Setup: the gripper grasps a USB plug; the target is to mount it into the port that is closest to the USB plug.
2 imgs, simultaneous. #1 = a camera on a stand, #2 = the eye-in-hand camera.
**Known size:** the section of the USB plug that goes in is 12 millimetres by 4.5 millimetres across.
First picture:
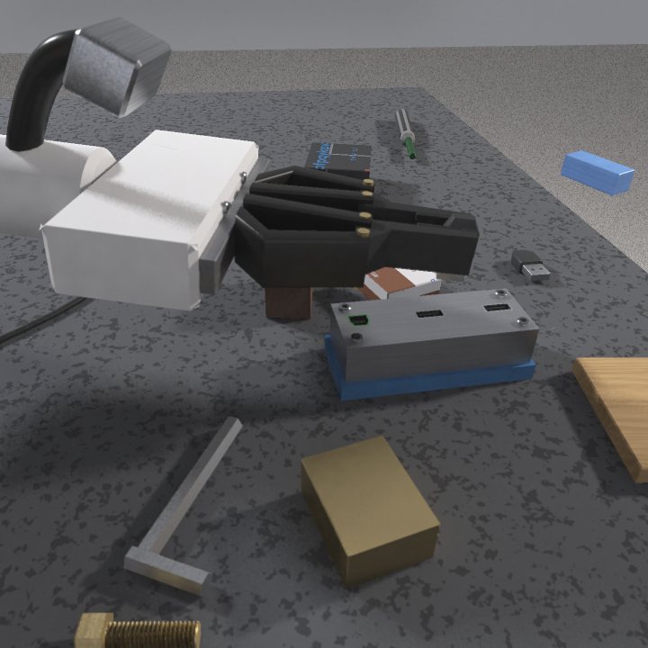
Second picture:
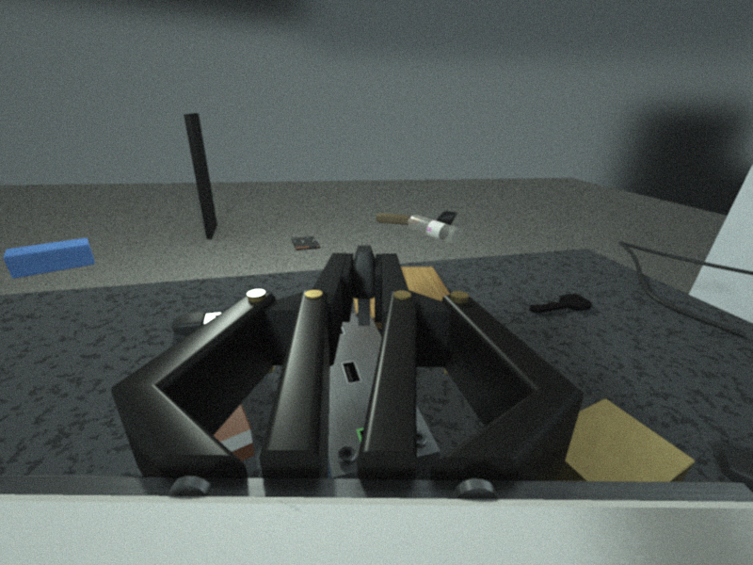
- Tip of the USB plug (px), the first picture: (449, 278)
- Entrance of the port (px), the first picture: (429, 313)
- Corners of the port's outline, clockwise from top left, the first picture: (415, 312), (440, 309), (444, 315), (418, 318)
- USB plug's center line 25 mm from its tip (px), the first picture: (462, 225)
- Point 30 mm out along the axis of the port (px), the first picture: (438, 256)
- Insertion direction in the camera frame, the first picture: [-0.02, 0.82, 0.58]
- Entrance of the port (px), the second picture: (351, 372)
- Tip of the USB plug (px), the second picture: (364, 319)
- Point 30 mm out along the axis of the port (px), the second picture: (351, 309)
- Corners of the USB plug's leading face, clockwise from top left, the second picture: (359, 312), (370, 312), (369, 326), (358, 326)
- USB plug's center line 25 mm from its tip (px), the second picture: (364, 259)
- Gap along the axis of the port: 22.3 mm
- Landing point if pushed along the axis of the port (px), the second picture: (363, 363)
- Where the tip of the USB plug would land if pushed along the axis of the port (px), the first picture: (442, 320)

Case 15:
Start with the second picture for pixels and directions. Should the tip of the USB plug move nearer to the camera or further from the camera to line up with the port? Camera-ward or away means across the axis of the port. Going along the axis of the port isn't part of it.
Nearer

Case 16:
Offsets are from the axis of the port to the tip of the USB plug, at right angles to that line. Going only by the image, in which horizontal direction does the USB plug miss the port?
Rightward

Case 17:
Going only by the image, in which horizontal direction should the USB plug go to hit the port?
Leftward

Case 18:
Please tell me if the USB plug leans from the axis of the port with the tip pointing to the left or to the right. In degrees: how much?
Right, 2°

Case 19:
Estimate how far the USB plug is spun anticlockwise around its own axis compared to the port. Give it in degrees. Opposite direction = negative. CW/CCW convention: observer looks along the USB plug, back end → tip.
-17

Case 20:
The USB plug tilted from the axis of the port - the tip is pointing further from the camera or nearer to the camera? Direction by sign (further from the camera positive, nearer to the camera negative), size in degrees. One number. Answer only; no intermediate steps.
-4

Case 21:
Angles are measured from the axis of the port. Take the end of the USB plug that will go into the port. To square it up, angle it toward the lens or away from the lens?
Away from the lens

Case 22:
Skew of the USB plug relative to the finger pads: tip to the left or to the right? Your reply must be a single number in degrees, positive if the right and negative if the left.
0

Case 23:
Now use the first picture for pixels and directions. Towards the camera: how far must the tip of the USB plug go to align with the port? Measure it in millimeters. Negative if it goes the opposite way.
-3.9

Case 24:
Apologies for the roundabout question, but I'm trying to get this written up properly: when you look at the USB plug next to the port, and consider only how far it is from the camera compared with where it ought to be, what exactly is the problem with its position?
It's too close to the camera
